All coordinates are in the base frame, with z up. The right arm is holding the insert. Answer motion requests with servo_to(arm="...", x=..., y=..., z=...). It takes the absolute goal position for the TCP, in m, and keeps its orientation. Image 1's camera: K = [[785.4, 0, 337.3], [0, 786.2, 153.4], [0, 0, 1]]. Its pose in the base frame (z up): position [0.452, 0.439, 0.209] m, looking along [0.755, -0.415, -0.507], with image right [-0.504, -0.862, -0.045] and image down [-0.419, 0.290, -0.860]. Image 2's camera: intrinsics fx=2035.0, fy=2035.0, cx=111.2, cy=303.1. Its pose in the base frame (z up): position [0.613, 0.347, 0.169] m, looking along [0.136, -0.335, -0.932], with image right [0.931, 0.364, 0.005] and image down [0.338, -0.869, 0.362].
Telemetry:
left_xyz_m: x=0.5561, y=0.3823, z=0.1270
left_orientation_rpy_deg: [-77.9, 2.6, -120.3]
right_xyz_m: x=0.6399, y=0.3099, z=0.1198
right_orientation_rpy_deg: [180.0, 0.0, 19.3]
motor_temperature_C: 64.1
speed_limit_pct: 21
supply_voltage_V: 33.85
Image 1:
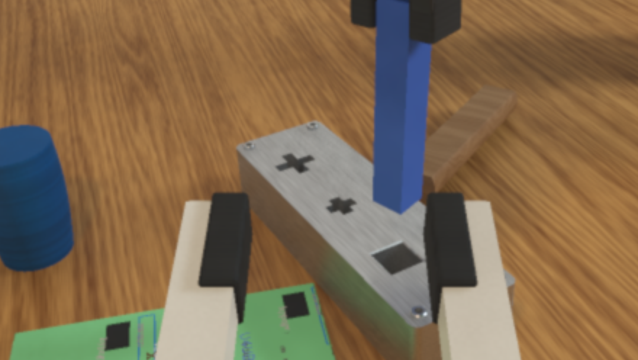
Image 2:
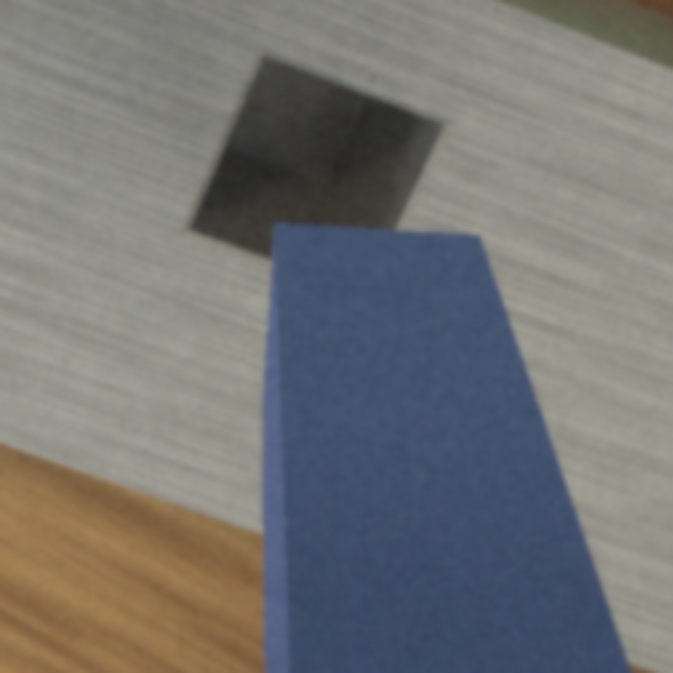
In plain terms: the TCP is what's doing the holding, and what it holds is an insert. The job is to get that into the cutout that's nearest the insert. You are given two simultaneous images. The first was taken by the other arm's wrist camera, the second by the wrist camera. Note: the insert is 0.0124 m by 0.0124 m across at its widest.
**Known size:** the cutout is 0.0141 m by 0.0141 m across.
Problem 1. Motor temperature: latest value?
64.1 C
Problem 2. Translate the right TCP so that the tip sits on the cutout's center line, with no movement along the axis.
servo_to(arm="right", x=0.6385, y=0.3110, z=0.1198)
